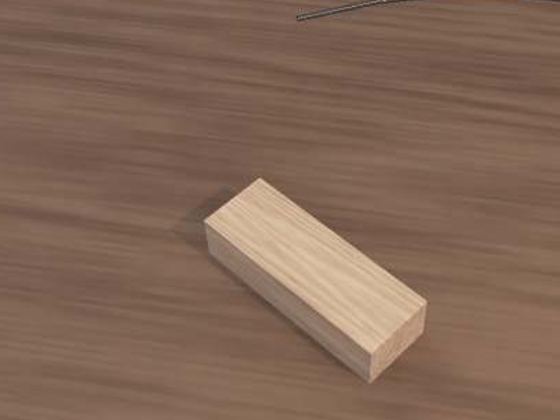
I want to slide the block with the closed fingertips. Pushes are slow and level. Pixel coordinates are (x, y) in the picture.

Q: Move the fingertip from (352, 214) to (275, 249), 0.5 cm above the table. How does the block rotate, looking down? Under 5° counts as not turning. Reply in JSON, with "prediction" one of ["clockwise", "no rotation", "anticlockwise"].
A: {"prediction": "anticlockwise"}

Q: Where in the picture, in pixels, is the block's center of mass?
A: (312, 276)

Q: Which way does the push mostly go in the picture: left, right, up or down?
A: left
